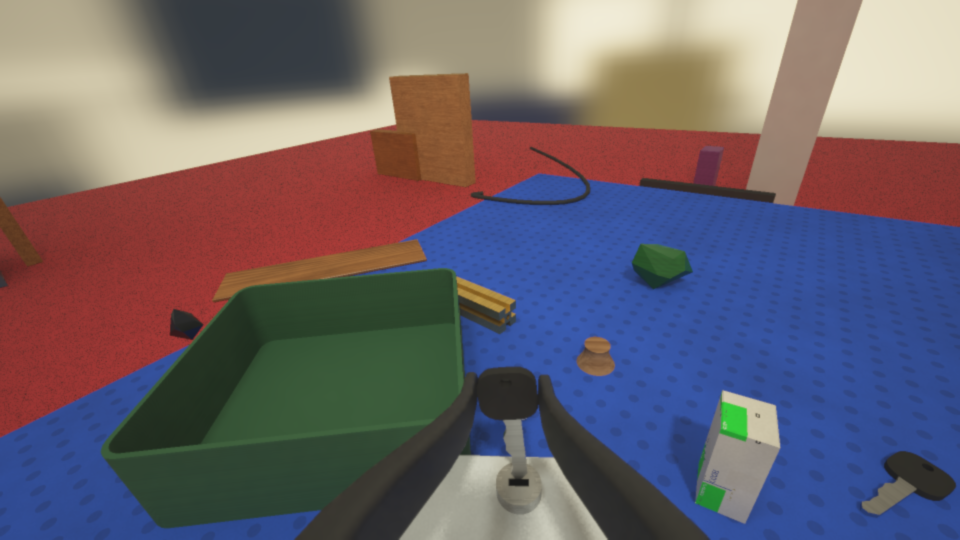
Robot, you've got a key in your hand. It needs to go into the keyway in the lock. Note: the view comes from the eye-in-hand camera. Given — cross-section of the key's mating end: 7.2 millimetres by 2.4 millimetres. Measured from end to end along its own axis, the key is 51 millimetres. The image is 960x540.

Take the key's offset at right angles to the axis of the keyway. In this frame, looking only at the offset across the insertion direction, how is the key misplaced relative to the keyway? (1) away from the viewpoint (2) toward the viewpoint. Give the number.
1
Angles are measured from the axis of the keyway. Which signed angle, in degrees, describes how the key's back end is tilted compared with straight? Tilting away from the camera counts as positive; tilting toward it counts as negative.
+5°
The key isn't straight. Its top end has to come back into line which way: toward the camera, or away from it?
toward
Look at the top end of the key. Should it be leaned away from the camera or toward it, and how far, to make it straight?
Toward the camera, 5 degrees
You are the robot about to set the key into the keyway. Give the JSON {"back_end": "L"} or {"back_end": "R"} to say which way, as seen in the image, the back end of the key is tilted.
{"back_end": "L"}
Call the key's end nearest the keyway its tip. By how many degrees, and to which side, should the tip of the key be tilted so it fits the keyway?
5° to the left
